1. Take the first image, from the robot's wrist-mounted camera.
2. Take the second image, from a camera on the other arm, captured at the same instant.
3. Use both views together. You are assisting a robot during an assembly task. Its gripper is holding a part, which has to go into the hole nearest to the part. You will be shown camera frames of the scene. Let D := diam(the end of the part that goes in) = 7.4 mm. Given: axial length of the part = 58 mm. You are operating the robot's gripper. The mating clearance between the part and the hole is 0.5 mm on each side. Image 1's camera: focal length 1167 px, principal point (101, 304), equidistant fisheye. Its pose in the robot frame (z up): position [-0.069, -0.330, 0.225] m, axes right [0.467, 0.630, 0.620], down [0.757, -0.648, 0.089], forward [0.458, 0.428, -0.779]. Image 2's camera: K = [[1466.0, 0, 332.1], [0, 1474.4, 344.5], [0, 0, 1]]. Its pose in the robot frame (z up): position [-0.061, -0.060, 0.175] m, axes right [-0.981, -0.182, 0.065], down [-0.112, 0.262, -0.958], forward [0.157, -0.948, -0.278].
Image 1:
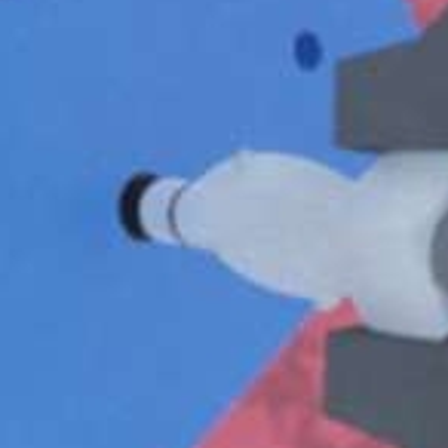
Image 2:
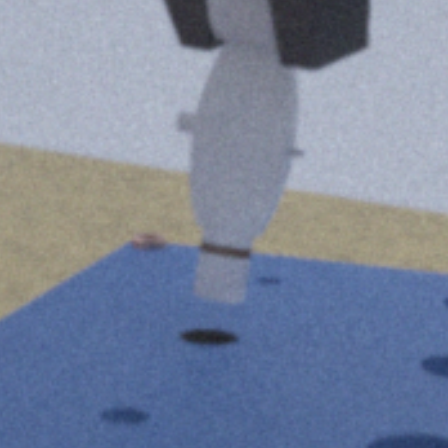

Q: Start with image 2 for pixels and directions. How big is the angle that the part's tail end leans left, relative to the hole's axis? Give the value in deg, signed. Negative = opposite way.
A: -7

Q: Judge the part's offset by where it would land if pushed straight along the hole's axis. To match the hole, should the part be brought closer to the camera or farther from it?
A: Closer

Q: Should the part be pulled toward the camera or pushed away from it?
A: pulled

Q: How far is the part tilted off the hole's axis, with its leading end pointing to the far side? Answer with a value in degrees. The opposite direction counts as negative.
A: -8

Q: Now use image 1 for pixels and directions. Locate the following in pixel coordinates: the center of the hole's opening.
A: (145, 207)

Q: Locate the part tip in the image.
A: (166, 210)

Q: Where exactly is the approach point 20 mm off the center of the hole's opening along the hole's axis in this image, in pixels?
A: (263, 212)

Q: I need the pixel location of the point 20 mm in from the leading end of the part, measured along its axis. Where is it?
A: (266, 223)

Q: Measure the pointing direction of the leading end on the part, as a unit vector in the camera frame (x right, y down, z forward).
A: [-0.47, -0.13, 0.87]

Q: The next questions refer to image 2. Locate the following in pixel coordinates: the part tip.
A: (218, 298)

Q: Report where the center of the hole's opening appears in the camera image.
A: (208, 337)

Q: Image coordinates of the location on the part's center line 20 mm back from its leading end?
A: (240, 159)

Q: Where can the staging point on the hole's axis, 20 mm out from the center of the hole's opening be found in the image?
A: (214, 200)

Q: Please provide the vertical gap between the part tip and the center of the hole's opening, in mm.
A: 6

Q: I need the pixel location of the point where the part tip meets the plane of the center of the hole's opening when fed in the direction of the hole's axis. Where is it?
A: (216, 335)

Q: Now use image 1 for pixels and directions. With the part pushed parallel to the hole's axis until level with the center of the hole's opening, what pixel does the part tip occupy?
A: (135, 209)

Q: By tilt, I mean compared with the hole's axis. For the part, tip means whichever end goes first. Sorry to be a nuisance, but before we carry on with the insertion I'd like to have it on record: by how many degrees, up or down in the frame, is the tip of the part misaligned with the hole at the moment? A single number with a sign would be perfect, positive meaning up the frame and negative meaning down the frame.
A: +2°

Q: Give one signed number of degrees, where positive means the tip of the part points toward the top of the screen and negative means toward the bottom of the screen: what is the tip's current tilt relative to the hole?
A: 2
